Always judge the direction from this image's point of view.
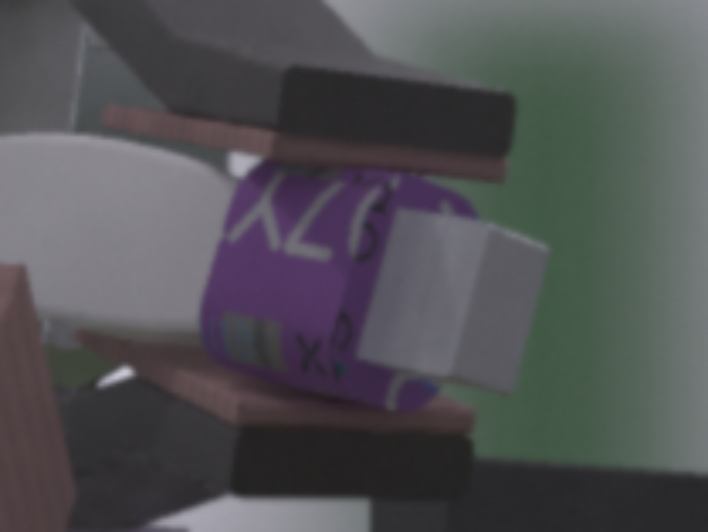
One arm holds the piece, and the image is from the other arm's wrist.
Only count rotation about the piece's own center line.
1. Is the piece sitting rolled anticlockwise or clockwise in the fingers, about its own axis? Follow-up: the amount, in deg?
12° clockwise

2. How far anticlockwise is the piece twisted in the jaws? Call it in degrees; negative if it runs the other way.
-12
